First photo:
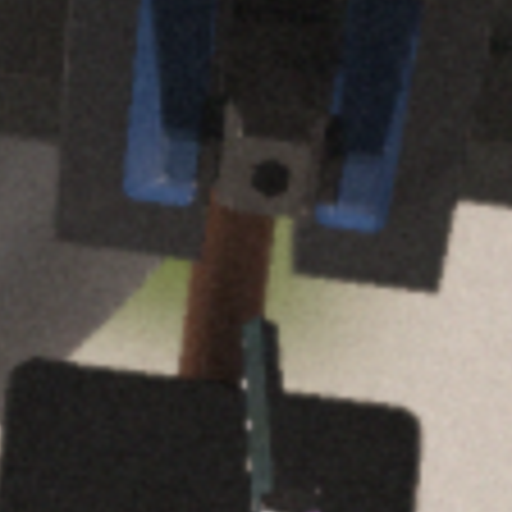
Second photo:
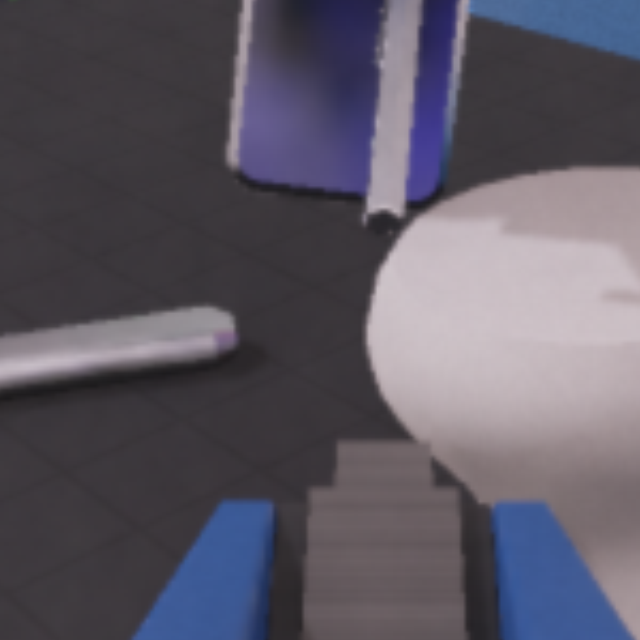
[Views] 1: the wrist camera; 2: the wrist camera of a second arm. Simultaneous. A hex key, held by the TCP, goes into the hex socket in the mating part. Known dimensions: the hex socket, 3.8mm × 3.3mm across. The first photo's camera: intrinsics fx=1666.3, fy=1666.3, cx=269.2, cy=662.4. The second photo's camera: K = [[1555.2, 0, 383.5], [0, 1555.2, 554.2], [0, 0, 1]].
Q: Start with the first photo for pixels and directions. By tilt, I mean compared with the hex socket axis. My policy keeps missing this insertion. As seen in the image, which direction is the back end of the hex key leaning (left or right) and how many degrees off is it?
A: Right, 2.5 degrees
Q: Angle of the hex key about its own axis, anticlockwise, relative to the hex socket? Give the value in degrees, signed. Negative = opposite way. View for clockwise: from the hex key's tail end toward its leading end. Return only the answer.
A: 8.9
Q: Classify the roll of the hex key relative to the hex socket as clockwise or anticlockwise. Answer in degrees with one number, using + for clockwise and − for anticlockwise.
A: -8.9
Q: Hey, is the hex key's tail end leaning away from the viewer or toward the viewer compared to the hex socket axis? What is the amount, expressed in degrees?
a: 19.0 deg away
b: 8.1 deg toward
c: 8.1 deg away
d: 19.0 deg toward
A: c
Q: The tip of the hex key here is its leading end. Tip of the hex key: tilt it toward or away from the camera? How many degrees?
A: Away, 8.1°
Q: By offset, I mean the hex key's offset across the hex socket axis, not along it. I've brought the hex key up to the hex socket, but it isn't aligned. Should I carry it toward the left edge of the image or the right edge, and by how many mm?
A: The right edge, 0.7 mm
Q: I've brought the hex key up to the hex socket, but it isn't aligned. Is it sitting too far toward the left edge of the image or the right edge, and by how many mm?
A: The left edge, 0.7 mm
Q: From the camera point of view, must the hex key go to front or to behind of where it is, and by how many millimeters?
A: To front, 5.3 mm
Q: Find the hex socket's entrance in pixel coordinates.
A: (270, 178)
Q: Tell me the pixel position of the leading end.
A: (260, 332)
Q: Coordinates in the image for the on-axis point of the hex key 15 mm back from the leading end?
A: (267, 435)
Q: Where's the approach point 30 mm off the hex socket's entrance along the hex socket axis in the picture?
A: (270, 290)
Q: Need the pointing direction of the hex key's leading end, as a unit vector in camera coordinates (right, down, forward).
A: [-0.04, -0.64, 0.77]
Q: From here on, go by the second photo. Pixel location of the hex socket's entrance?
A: (383, 480)
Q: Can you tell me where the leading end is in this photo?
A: (383, 221)
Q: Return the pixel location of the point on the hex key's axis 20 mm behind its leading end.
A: (398, 74)
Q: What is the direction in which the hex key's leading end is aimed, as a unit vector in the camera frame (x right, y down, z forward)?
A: [-0.06, 0.76, -0.64]
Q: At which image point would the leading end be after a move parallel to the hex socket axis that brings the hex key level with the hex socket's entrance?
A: (383, 416)
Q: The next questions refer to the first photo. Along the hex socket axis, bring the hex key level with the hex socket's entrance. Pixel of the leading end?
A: (262, 236)
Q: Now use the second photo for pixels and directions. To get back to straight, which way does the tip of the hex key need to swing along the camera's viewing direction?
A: Toward the camera
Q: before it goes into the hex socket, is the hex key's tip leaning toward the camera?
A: no
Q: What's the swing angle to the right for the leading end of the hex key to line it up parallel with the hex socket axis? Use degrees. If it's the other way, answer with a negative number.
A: 3.5
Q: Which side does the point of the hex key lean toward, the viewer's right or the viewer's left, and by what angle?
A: The viewer's left, 3.5°
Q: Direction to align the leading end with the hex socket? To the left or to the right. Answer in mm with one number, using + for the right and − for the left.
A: 0.0
